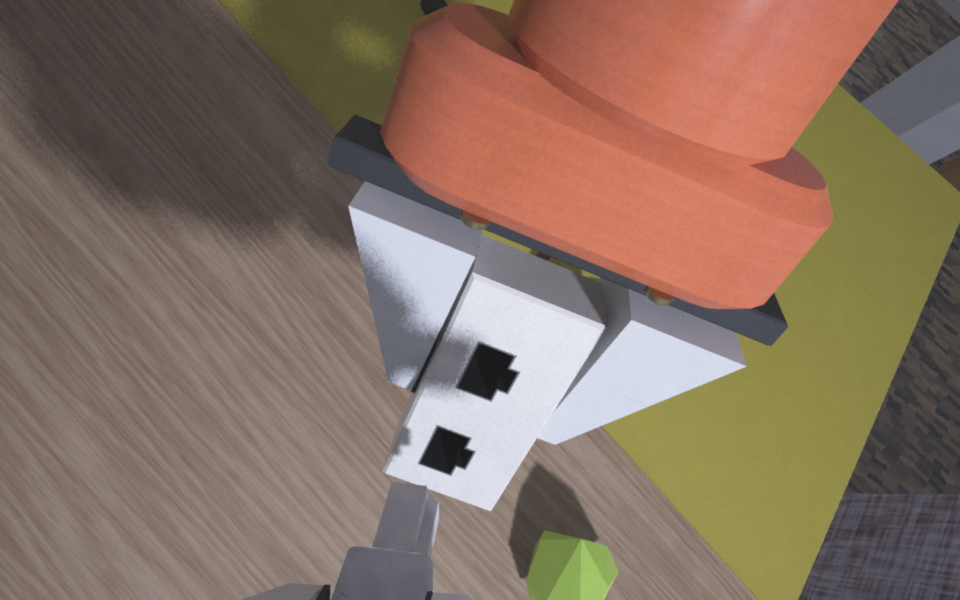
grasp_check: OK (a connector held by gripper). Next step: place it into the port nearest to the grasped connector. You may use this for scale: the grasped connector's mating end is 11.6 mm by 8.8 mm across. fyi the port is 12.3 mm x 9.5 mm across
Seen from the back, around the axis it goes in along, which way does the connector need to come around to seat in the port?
Clockwise

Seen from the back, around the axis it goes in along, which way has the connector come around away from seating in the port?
Counterclockwise

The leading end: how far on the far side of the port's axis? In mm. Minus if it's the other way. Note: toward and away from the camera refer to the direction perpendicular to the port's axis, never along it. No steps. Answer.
-4.2

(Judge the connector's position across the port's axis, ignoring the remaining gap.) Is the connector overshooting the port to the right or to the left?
left

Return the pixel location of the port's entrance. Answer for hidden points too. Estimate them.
[444, 451]

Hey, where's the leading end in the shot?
[410, 504]

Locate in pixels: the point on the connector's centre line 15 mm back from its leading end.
[392, 575]

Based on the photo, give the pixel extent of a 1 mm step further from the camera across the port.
3.3

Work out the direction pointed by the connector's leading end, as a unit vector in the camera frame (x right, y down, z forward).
[0.12, -0.53, 0.84]

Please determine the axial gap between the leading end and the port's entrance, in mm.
19.1 mm

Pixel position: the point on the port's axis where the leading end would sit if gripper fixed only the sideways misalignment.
[428, 523]

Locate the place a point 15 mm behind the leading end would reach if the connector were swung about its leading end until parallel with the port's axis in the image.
[392, 575]

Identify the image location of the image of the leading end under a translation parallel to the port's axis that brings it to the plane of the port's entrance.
[429, 433]
